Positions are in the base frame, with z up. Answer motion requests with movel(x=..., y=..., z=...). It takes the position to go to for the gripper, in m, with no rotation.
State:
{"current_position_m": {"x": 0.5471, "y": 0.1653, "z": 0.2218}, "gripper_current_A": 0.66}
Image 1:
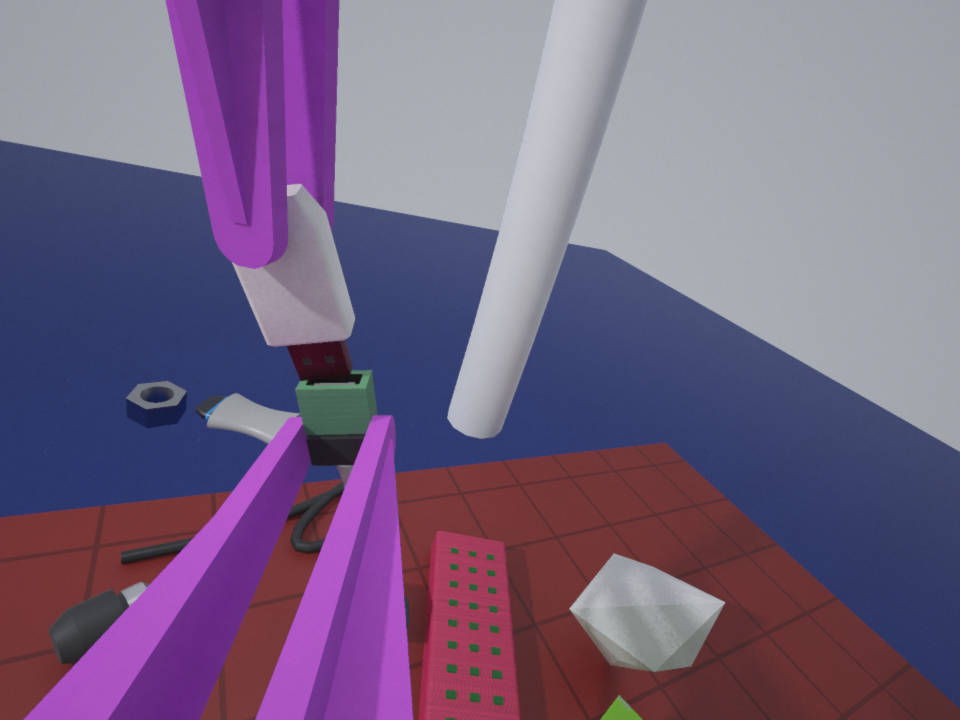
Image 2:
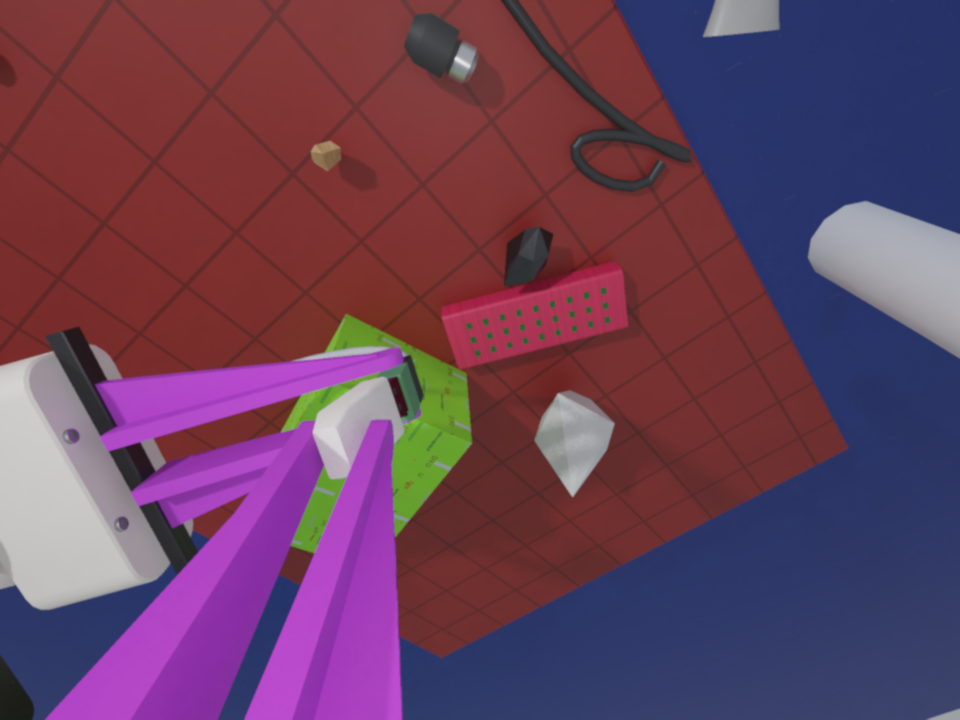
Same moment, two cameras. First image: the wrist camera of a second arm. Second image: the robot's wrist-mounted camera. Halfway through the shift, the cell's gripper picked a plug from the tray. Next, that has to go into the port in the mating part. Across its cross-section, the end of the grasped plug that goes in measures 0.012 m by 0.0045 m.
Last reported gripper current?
0.66 A
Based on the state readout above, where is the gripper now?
{"x": 0.5471, "y": 0.1653, "z": 0.2218}
